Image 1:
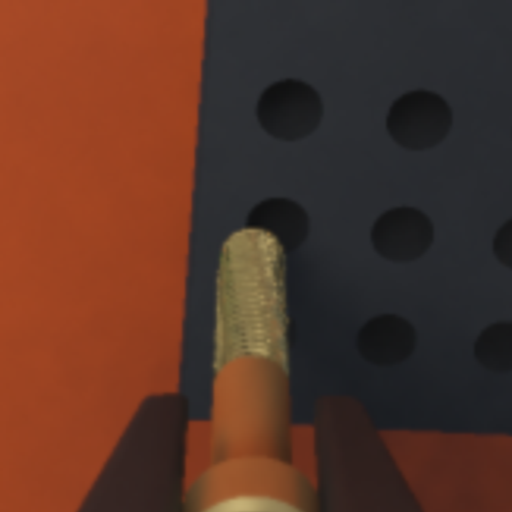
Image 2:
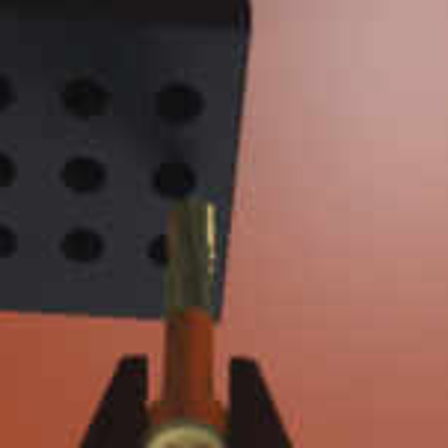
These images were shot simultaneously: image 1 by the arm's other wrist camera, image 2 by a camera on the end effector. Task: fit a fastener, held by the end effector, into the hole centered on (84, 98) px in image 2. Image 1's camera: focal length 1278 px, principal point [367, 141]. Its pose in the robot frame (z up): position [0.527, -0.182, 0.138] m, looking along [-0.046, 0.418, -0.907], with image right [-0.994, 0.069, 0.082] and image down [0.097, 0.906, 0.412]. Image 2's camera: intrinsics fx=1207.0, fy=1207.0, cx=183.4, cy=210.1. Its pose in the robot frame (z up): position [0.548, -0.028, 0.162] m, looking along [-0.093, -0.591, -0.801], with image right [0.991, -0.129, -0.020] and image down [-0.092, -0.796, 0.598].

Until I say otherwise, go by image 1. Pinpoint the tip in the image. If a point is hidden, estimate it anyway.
[252, 255]
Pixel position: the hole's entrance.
[386, 340]
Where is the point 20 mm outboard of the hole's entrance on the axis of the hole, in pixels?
[408, 464]
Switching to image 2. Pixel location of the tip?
[191, 213]
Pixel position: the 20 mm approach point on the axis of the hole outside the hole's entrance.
[70, 187]
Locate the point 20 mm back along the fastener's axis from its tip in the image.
[189, 316]
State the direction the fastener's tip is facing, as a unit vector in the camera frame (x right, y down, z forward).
[0.02, -0.62, 0.79]
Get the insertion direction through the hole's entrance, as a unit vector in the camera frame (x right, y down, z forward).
[0.02, -0.60, 0.80]
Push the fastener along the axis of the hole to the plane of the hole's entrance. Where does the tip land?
[192, 184]
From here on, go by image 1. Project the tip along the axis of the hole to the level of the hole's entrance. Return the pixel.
[252, 221]
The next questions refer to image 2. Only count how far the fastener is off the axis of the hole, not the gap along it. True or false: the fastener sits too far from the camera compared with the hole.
True
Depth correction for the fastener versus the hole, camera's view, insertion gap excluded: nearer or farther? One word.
nearer
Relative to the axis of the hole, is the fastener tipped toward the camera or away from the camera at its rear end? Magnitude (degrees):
1° away
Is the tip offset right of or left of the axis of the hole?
right
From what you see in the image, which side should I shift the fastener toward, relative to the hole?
The left
